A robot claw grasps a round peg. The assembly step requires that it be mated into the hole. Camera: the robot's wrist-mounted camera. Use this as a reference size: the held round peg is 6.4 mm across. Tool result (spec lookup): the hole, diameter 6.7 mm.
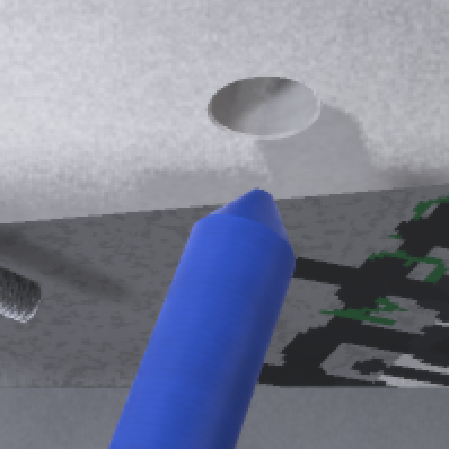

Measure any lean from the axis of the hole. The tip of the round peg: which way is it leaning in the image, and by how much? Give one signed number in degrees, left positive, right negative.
-19°
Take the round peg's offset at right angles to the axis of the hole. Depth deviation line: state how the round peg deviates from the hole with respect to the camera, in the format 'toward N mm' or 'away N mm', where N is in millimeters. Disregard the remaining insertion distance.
toward 1.0 mm
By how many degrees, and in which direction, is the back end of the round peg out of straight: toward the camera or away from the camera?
5°, toward the camera
